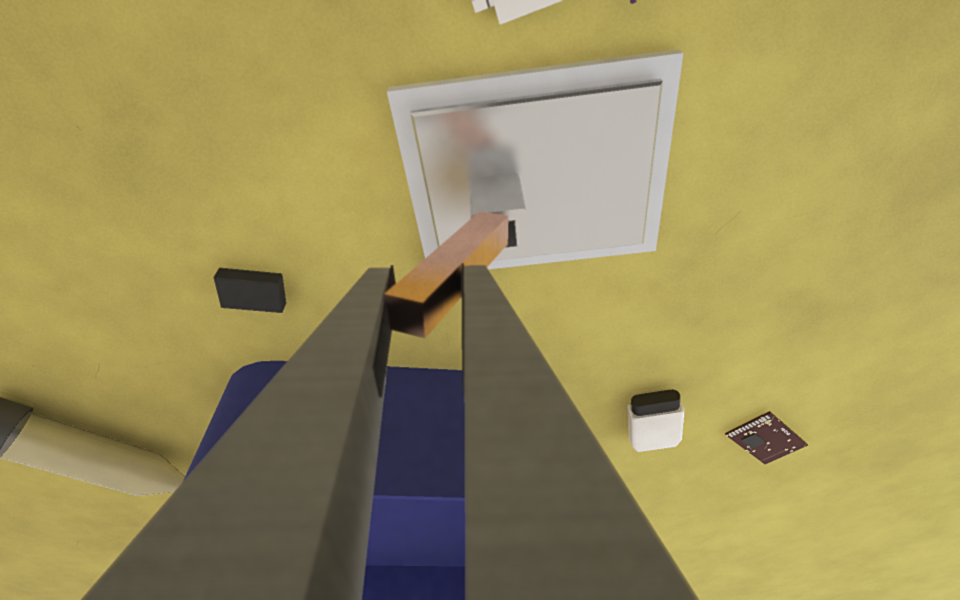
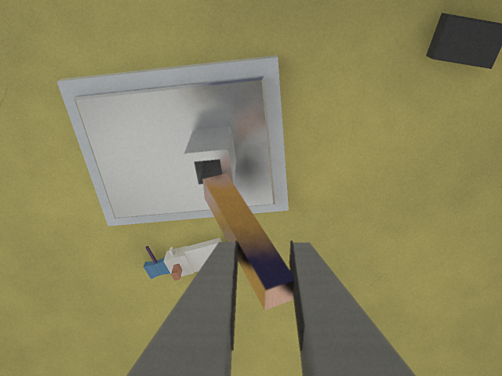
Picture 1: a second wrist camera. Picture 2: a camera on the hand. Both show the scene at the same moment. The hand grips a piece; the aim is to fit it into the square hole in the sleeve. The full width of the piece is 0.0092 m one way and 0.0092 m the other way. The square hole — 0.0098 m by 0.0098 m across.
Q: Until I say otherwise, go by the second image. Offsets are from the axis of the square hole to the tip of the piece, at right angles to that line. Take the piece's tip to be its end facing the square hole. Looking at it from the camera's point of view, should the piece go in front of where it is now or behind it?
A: front
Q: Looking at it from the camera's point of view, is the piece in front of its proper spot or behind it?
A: behind
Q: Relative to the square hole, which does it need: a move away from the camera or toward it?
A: toward
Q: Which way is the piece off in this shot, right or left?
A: It's off to the right.
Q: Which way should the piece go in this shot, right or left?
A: It should go left.
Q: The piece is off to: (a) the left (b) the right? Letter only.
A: b
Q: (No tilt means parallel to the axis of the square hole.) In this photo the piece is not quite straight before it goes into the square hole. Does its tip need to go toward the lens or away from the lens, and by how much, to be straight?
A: Away from the lens, 4°
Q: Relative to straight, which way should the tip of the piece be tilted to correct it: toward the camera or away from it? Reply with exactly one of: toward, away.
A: away
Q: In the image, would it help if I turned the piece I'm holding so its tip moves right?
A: Yes
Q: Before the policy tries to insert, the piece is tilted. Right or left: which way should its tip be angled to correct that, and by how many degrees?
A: Right, 26 degrees
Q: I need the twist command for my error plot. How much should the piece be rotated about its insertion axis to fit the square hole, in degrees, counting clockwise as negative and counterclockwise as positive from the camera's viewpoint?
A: 5°
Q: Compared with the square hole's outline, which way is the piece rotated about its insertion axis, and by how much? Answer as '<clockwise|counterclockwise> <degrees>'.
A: clockwise 5
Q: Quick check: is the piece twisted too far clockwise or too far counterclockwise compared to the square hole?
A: clockwise
